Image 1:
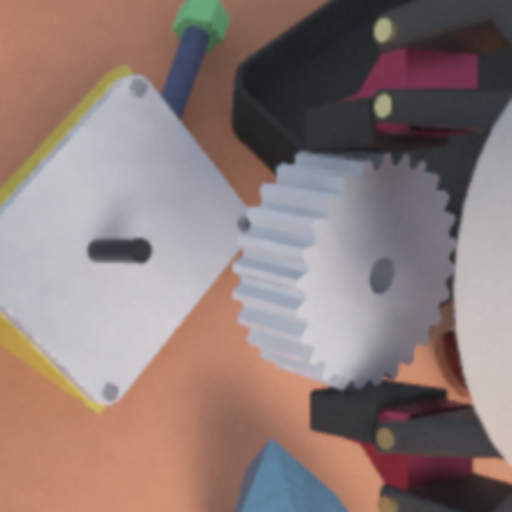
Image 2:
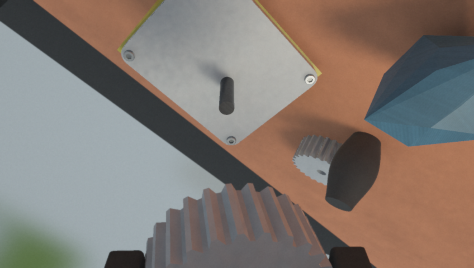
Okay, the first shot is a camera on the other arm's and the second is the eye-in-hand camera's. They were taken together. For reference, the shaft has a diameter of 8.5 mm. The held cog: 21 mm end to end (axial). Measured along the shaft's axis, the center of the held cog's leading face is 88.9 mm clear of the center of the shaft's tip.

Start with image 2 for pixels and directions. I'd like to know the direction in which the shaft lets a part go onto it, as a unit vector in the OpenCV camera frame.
[-0.01, -0.58, 0.82]

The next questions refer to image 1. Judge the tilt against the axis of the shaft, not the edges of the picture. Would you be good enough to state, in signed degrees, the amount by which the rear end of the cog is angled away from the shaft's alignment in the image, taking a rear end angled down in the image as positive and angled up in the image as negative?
+9.1°

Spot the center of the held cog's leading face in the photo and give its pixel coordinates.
[316, 260]

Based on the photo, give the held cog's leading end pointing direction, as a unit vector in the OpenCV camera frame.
[-0.61, -0.24, 0.75]

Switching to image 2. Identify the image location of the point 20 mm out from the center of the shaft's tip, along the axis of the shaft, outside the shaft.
[226, 129]

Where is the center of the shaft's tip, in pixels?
[226, 108]

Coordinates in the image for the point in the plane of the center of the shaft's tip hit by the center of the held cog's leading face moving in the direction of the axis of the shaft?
[231, 112]

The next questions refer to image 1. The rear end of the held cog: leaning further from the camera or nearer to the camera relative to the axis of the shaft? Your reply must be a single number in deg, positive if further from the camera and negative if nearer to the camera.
6.6

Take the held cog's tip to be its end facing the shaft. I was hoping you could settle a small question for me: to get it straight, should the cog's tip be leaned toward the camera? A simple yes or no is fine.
No

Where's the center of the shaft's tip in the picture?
[141, 250]

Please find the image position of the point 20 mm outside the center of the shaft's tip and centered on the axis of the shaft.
[174, 250]

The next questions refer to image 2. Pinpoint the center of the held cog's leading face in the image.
[230, 250]

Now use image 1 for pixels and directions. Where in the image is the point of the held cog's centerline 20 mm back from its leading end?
[379, 275]

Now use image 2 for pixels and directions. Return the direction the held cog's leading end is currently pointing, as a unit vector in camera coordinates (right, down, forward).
[-0.17, -0.48, 0.86]

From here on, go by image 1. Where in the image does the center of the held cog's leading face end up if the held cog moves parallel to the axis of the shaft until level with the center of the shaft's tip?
[134, 258]

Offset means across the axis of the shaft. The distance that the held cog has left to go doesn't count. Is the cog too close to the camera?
Yes.

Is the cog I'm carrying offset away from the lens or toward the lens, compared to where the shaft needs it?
It's offset toward the lens.

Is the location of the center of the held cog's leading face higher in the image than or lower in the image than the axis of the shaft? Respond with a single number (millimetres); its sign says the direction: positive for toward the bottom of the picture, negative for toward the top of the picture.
2.5

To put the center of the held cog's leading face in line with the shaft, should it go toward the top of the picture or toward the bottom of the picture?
up

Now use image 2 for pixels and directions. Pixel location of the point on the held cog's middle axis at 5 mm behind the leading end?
[233, 262]

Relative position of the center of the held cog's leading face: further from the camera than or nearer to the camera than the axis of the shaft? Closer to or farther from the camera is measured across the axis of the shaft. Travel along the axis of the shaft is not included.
further

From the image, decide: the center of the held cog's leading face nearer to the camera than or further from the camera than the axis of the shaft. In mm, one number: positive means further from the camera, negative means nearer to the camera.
2.4
